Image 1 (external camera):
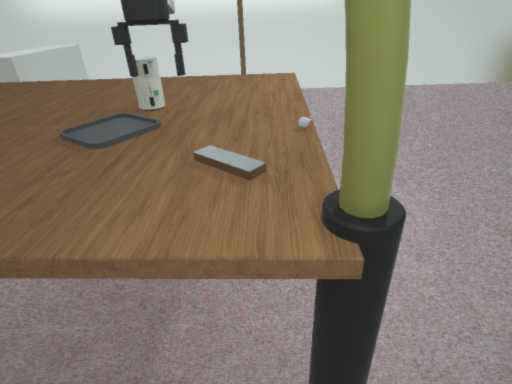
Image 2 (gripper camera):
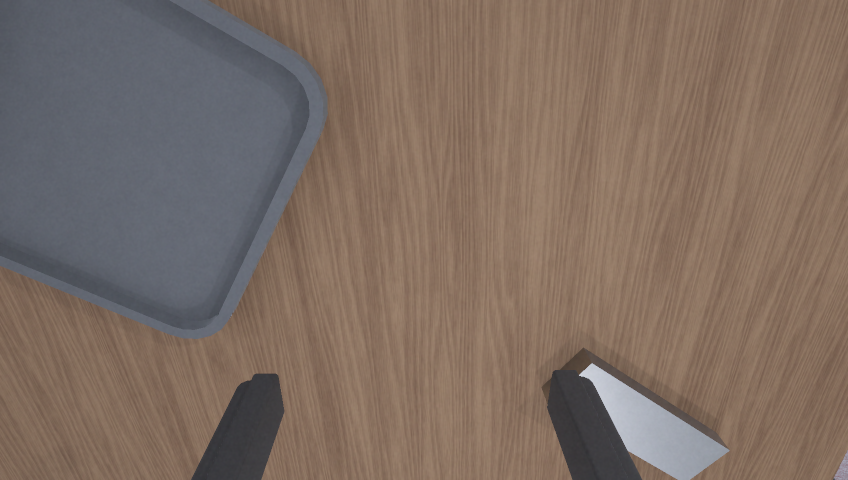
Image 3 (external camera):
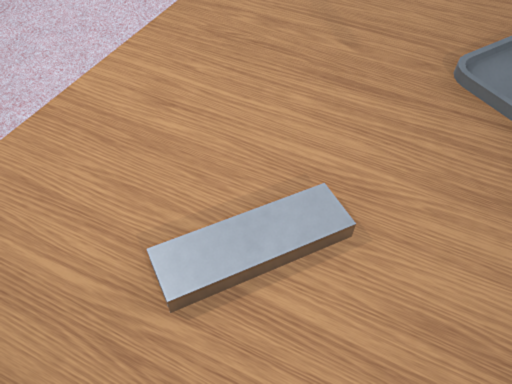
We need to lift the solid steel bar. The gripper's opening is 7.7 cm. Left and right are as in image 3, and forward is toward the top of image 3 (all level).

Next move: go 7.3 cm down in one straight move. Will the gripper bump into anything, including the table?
No.
